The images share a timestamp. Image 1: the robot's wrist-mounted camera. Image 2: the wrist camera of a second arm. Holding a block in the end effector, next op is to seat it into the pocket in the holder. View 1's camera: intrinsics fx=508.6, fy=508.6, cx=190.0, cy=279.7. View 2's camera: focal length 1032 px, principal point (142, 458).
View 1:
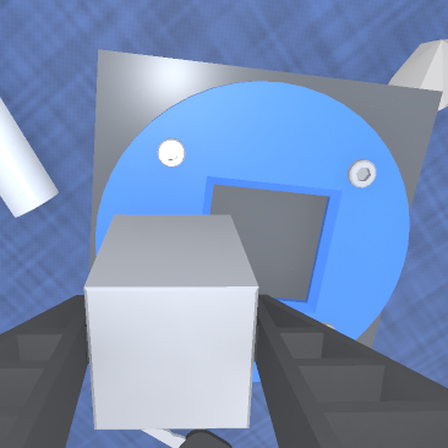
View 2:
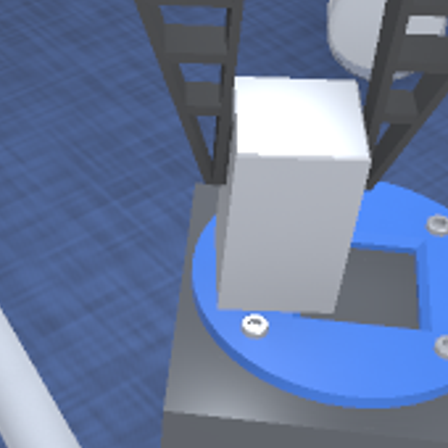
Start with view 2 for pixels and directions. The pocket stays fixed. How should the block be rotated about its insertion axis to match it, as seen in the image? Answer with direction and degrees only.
clockwise 6 degrees
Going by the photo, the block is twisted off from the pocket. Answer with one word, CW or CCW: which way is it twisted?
CCW
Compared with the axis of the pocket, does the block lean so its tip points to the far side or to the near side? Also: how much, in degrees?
0°
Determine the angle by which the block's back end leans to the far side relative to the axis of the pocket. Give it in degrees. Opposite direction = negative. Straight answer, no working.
0
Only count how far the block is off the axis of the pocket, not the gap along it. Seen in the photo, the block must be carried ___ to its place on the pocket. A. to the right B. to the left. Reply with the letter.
A
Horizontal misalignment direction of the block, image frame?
left
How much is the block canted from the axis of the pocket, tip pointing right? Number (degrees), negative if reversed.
0
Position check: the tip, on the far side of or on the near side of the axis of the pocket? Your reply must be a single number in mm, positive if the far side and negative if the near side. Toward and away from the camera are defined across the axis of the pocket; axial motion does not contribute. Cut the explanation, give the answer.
-9
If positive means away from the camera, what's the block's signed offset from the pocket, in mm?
-9 mm
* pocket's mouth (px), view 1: (264, 248)
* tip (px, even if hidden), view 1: (172, 268)
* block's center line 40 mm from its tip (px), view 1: (172, 354)
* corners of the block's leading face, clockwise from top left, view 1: (116, 216), (227, 216), (223, 315), (121, 316)
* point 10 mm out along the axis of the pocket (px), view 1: (271, 262)
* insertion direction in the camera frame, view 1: [-0.03, -0.38, 0.93]
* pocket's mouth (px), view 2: (361, 276)
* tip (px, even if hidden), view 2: (272, 272)
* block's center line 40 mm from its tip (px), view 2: (297, 127)
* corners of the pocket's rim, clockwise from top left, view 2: (304, 231), (418, 243), (422, 324), (301, 311)
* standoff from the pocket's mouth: 4 mm
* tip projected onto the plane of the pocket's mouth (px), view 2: (270, 283)
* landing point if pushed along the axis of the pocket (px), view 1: (172, 262)
